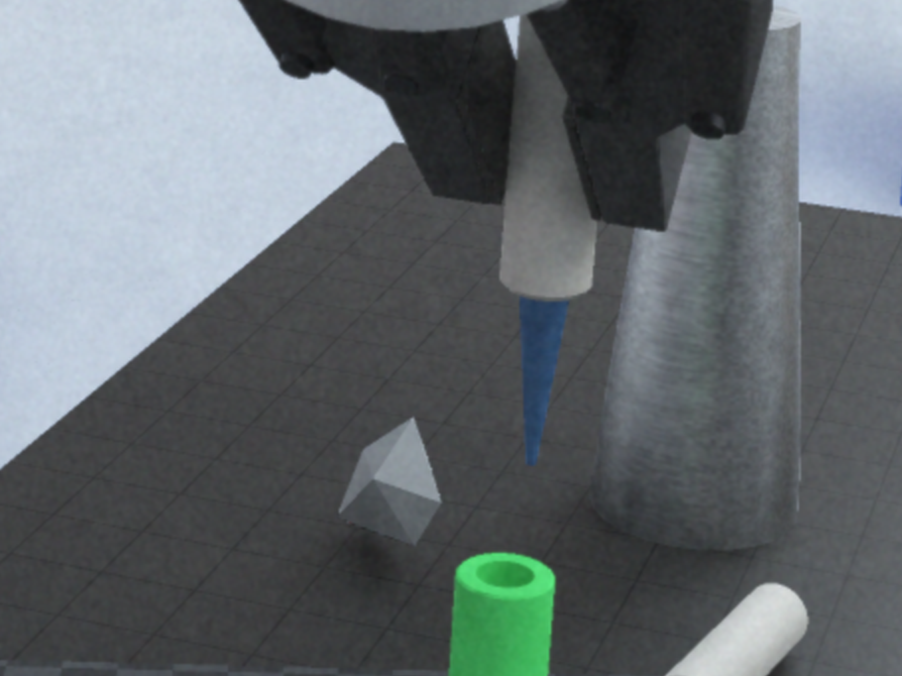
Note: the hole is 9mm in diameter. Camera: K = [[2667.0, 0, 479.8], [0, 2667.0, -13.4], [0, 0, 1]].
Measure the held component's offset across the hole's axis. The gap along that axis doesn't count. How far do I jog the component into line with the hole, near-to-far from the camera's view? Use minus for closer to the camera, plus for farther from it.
+3.0 mm
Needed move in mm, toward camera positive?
-3.0 mm
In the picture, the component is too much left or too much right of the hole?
Too much right
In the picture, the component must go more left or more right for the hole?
More left
